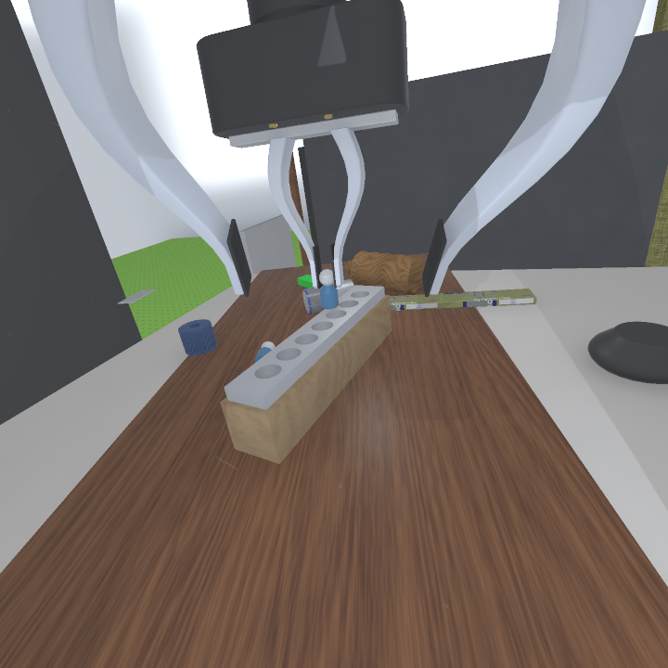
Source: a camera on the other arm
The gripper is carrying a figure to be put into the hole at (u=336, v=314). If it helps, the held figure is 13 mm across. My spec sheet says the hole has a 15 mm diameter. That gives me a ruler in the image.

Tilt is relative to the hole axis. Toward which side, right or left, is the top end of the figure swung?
right

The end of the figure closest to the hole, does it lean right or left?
It leans left.

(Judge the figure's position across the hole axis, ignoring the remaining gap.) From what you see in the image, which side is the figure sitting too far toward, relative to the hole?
The left

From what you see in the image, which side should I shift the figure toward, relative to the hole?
The right

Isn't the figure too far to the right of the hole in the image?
No

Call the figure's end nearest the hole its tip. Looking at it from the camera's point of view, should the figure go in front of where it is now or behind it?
front

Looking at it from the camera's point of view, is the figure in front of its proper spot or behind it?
behind
